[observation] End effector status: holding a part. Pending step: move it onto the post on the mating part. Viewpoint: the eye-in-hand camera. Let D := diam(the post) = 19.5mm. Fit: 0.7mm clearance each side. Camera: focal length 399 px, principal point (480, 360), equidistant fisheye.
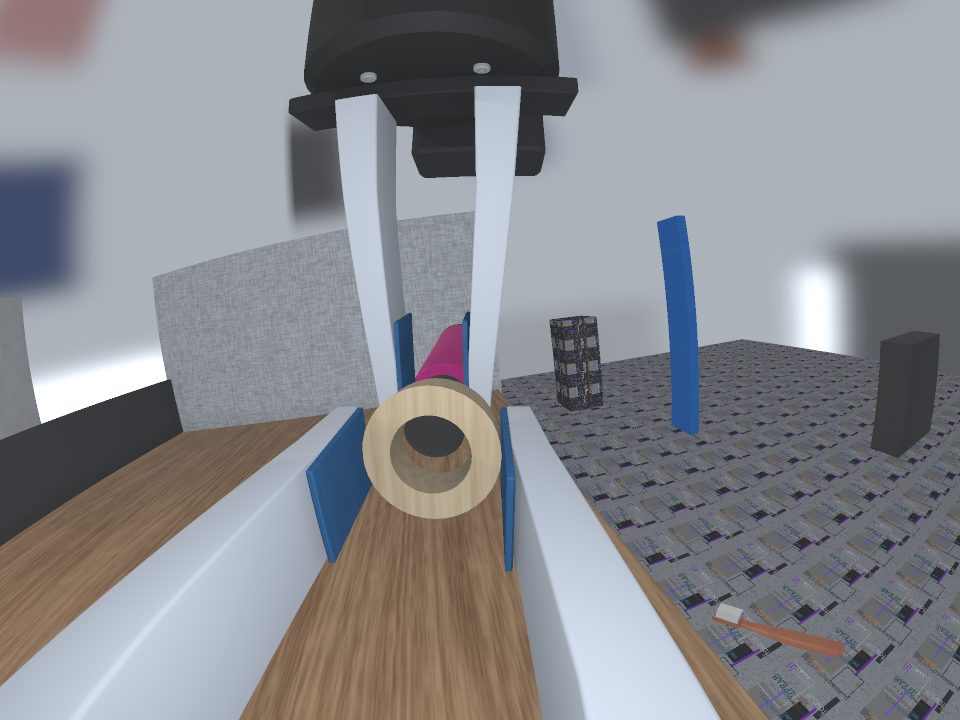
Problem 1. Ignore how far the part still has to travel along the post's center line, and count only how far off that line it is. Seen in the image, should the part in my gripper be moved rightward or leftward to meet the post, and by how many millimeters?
Leftward, 2 mm

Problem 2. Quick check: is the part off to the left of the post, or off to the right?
It's off to the right.

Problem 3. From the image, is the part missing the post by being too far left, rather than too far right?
No

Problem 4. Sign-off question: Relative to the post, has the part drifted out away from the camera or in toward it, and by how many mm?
In toward the camera, 3 mm

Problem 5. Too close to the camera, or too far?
Too close.

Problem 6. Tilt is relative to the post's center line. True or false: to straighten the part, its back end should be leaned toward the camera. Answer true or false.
false

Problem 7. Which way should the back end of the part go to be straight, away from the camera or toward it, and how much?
Away from the camera, 10 degrees.

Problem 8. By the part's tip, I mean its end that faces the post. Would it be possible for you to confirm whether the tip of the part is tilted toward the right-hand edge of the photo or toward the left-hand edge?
It is tilted toward the right-hand edge.

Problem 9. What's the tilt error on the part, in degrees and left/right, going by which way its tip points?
3° right

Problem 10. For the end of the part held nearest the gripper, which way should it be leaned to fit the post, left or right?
right
